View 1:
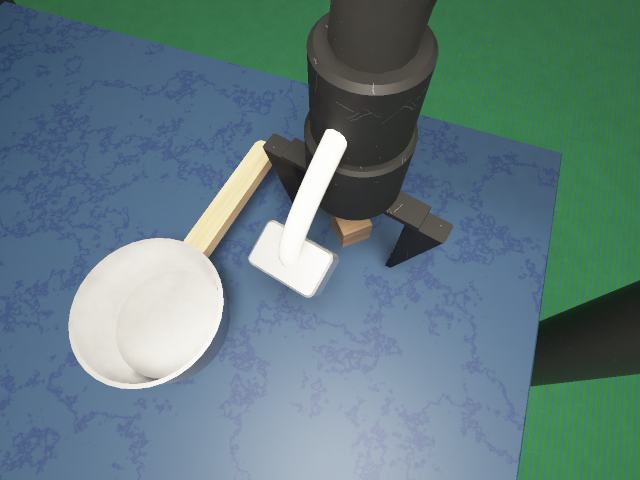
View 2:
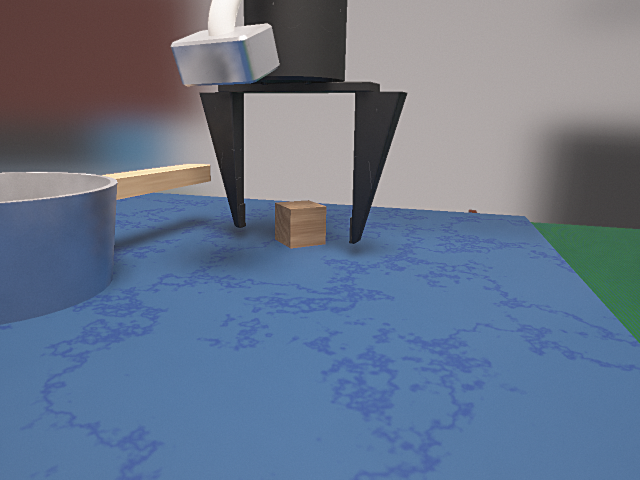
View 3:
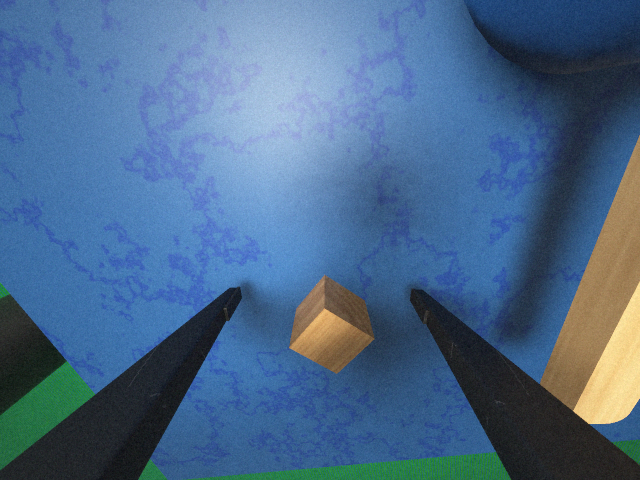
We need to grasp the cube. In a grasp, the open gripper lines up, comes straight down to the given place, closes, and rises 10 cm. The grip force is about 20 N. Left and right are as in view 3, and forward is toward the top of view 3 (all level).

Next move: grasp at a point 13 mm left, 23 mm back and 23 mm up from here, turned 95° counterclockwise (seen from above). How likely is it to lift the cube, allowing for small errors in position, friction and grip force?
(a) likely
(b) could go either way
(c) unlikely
c
